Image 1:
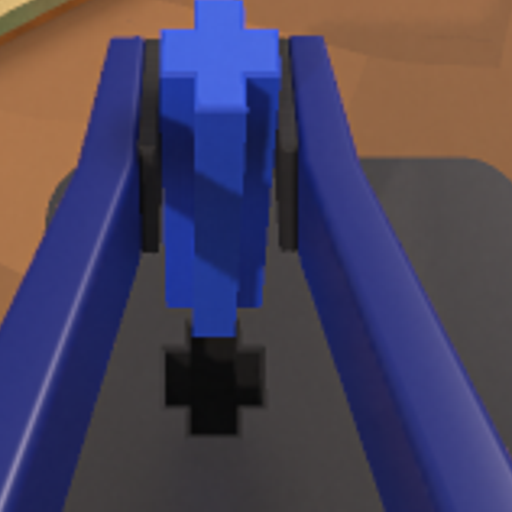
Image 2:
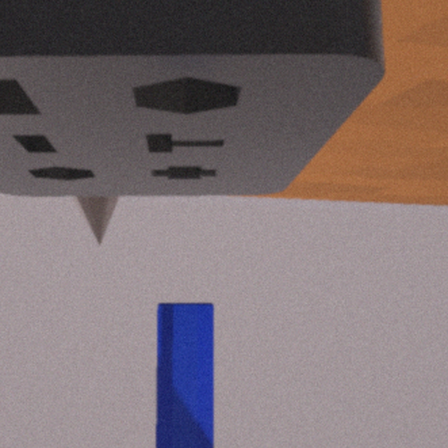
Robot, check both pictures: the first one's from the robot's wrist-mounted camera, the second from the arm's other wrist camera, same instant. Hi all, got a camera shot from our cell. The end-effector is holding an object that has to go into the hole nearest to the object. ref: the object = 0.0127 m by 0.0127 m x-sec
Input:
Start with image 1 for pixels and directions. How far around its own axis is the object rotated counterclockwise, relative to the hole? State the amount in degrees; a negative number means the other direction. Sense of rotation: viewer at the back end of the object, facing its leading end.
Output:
0
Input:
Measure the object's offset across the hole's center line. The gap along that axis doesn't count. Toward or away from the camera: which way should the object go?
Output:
Toward the camera
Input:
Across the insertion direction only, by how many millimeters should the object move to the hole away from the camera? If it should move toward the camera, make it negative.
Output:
-0.9 mm
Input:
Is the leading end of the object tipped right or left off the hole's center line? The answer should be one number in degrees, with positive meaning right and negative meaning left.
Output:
-1
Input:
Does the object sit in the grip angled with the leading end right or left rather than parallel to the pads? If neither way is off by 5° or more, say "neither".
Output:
neither
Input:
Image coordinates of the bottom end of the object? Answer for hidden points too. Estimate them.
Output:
(213, 286)
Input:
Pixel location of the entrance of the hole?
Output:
(213, 377)
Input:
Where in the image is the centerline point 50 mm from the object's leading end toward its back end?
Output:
(218, 99)
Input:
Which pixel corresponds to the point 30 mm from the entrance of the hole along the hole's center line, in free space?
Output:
(213, 294)
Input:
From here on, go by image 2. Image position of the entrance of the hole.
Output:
(184, 173)
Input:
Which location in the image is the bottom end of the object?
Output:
(185, 302)
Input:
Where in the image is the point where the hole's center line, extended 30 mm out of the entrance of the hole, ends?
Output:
(185, 301)
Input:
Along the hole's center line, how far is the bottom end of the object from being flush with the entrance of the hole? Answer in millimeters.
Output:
30.2 mm
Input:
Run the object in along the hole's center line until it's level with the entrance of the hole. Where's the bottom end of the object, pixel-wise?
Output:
(184, 173)
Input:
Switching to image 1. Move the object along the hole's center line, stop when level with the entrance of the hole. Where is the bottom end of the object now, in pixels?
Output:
(213, 370)
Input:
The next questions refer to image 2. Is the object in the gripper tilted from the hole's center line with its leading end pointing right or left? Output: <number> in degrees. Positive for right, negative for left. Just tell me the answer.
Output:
1
